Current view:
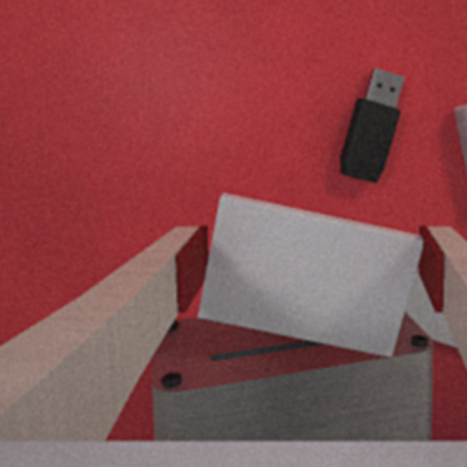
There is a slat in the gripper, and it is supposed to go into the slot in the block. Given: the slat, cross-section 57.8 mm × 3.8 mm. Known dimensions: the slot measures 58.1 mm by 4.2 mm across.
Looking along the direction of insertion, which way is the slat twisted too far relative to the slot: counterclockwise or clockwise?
clockwise
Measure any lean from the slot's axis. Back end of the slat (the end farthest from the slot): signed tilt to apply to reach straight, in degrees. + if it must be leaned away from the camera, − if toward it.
6°
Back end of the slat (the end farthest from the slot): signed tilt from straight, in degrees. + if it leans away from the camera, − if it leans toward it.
-6°
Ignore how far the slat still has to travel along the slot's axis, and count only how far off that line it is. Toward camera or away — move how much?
12.9 mm away from the camera.
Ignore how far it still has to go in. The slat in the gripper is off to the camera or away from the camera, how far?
To the camera, 12.9 mm.
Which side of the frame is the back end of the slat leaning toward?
Right
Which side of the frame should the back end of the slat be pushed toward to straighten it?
Left
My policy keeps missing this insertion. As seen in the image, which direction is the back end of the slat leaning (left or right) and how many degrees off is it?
Right, 12 degrees
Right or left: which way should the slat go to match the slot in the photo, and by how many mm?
Right, 2.2 mm
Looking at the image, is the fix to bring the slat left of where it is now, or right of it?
The fix is to bring it right.
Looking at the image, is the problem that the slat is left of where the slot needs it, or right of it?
It's left of it.
